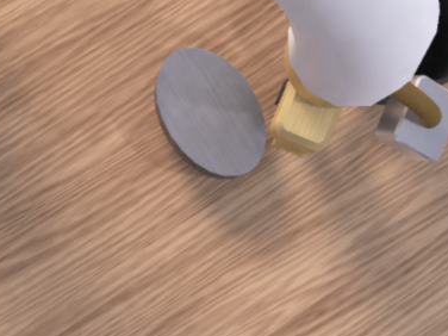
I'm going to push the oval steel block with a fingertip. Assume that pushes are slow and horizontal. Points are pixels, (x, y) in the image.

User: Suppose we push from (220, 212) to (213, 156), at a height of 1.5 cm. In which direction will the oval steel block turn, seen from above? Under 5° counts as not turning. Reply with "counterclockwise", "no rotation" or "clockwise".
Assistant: no rotation
